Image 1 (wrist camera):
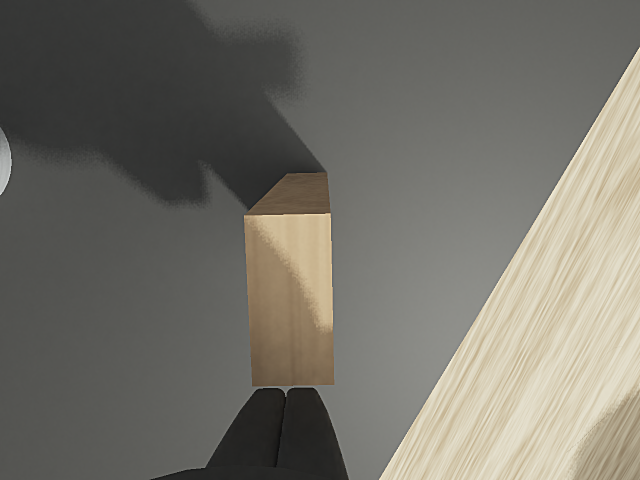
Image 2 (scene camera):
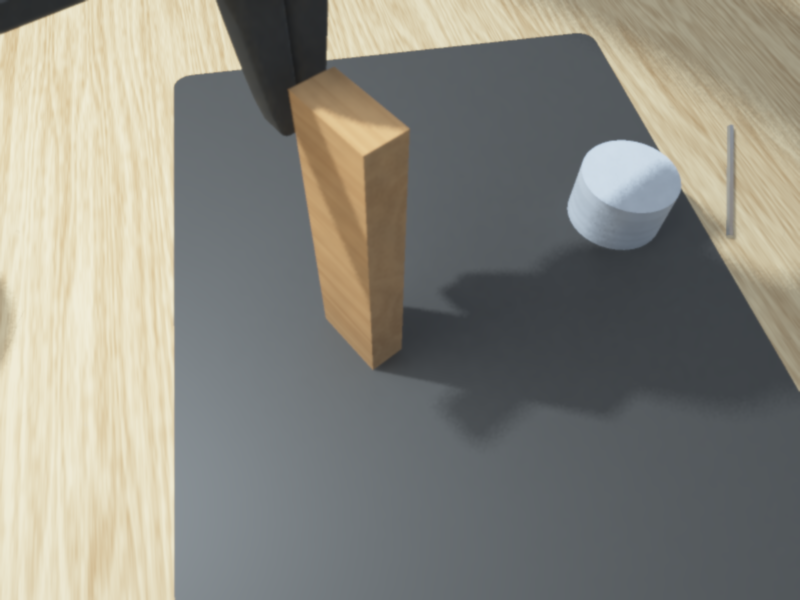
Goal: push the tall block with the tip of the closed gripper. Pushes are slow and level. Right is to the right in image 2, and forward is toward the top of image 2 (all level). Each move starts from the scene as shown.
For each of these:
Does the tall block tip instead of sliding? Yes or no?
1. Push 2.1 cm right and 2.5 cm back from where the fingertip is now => Yes
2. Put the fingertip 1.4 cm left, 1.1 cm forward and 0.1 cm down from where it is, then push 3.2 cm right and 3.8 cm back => Yes
